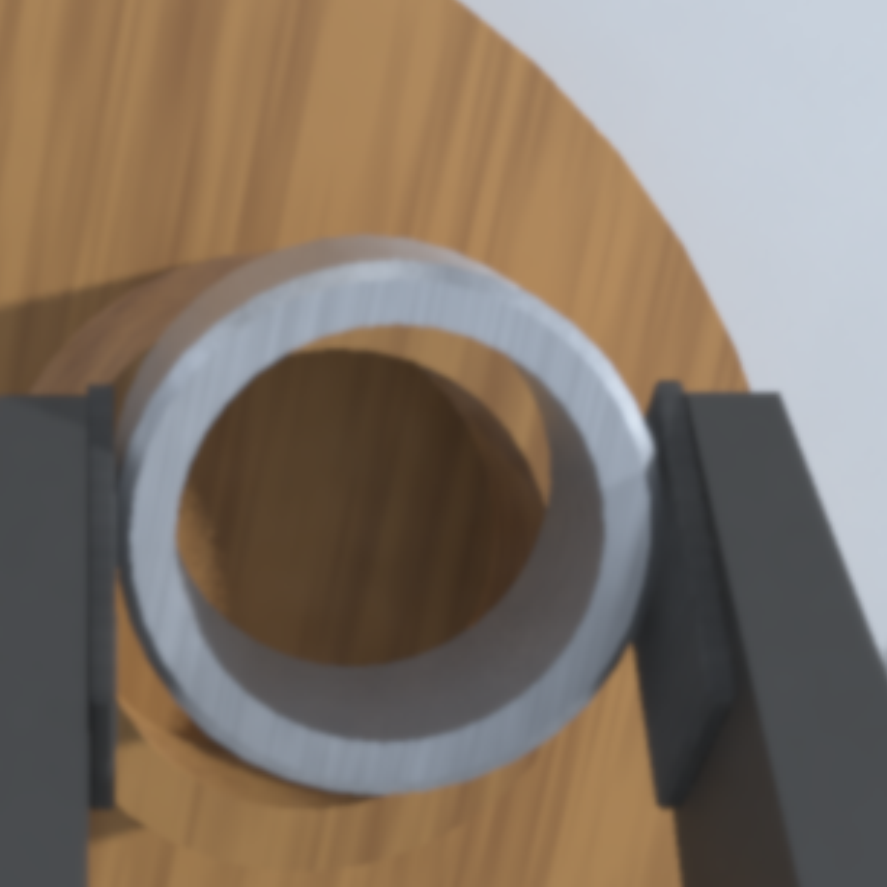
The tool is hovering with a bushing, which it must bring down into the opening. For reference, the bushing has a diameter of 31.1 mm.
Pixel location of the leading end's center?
(357, 482)

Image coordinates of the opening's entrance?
(325, 583)

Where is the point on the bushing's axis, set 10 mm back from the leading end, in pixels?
(376, 515)

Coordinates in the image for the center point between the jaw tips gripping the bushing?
(371, 446)

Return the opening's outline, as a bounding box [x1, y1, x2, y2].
[92, 348, 551, 809]

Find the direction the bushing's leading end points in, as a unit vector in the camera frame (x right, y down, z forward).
[0.02, -0.22, 0.98]

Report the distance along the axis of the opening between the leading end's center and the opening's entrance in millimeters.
6.4 mm

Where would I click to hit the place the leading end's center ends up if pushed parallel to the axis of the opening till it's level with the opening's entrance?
(328, 462)

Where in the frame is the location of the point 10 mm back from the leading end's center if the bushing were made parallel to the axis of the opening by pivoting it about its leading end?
(407, 516)

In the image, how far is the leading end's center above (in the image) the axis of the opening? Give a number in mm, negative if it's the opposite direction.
8.3

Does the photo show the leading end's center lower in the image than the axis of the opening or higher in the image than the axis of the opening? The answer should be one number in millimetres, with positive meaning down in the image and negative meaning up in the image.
-8.3

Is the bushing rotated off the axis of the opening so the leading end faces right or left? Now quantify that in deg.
right, 10°

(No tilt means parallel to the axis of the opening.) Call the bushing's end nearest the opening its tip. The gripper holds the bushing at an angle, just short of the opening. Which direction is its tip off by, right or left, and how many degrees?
Right, 10 degrees
